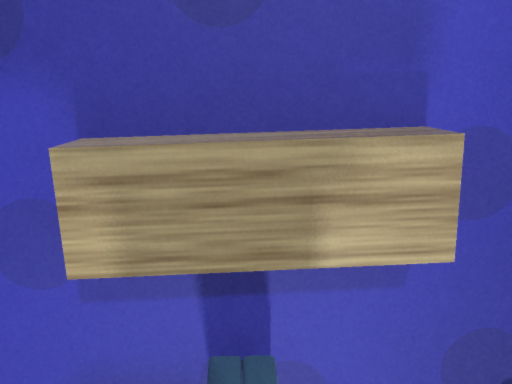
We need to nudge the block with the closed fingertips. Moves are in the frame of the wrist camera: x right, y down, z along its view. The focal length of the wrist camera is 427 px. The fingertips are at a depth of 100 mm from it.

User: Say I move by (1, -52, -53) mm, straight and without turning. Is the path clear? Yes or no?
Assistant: Yes

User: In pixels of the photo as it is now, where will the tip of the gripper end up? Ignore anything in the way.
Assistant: (239, 120)
